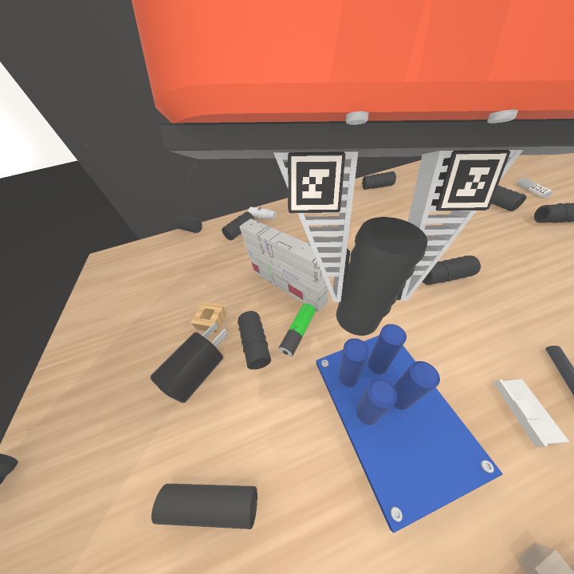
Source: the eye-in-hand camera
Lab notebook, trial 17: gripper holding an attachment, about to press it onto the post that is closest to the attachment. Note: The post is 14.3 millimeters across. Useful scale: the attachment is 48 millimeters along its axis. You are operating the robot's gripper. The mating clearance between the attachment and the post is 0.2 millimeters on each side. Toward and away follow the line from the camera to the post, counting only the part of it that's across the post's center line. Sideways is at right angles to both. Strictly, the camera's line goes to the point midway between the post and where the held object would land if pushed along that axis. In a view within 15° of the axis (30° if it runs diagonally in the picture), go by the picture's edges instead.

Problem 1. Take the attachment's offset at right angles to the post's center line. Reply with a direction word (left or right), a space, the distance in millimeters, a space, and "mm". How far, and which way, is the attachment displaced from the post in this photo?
left 3.4 mm
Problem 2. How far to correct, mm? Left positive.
-3.4 mm
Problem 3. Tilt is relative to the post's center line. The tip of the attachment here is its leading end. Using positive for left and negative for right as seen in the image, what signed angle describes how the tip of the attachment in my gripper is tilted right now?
6°
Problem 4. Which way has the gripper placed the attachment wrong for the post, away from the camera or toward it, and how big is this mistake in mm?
Away from the camera, 1.1 mm.
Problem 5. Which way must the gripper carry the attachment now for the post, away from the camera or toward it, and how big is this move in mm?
Toward the camera, 1.1 mm.
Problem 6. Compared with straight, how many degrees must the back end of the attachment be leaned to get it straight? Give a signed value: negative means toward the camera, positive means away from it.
-3°
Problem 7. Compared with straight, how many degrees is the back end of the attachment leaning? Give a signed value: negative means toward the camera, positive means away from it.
+3°
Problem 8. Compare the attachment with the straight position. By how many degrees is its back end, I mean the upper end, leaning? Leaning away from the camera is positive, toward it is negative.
+3°
